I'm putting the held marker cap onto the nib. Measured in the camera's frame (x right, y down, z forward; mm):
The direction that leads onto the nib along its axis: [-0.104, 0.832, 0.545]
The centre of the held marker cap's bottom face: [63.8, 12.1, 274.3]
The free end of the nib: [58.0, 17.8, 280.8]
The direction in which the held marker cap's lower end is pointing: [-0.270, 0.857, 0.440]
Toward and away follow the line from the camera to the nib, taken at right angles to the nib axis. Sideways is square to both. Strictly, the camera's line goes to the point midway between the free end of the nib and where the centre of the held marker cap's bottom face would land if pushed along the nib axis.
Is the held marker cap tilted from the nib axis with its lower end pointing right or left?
Left
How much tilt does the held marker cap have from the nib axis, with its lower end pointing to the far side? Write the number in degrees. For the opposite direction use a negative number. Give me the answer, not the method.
-8.7
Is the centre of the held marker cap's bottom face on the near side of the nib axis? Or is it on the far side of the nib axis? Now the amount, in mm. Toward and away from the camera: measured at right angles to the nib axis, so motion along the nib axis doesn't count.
Near side, 0.6 mm
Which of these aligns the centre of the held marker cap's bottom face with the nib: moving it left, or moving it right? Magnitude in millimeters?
Left, 5.4 mm
